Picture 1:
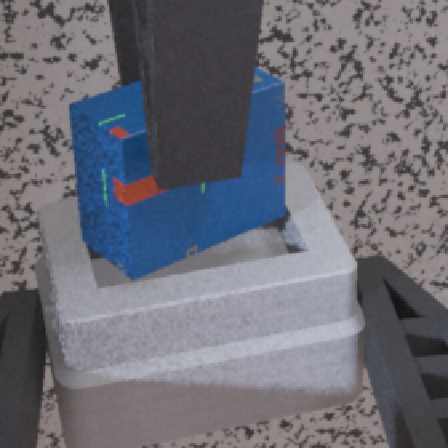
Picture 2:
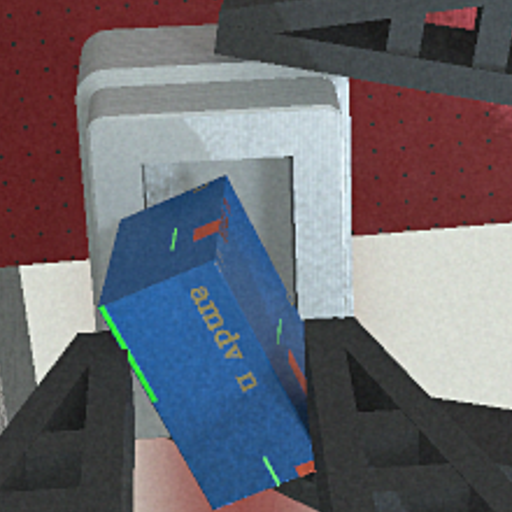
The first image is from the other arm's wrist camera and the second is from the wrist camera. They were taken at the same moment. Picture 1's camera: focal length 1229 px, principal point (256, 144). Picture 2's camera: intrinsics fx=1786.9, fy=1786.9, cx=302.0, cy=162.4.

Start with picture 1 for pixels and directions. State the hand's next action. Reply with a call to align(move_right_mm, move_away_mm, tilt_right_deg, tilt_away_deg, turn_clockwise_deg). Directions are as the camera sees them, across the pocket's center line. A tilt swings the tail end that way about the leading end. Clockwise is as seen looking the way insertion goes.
align(0.9, 0.2, 0, -5, 23)
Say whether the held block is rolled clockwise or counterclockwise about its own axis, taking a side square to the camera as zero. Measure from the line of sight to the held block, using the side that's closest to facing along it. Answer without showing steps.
Counterclockwise
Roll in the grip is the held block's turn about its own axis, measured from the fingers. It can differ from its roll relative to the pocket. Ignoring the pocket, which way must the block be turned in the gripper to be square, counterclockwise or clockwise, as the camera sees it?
It must be turned clockwise in the gripper.
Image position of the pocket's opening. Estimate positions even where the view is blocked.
(191, 234)
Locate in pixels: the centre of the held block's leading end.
(185, 228)
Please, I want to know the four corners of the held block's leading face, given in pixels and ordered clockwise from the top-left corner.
(81, 241), (231, 181), (285, 216), (132, 282)
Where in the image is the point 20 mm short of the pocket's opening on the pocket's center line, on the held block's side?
(185, 108)
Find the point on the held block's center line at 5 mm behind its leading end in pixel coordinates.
(183, 196)
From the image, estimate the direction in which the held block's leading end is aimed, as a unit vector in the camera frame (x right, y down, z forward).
[0.02, 0.88, 0.47]
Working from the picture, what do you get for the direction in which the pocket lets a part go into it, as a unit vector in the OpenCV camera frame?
[0.02, 0.84, 0.54]
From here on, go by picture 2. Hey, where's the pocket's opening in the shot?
(223, 280)
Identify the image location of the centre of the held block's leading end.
(225, 293)
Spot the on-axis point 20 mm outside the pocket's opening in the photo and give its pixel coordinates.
(229, 376)
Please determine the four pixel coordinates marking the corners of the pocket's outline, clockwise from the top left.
(141, 164), (292, 156), (300, 389), (158, 398)
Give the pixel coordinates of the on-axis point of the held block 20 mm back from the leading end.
(214, 387)
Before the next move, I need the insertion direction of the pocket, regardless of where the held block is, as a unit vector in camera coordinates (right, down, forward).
[-0.07, -0.41, 0.91]
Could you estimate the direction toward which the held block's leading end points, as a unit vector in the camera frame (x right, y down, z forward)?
[0.01, -0.39, 0.92]
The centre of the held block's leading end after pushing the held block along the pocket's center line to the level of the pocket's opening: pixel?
(224, 287)
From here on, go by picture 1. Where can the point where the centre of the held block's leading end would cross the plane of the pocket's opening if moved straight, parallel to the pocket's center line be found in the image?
(185, 235)
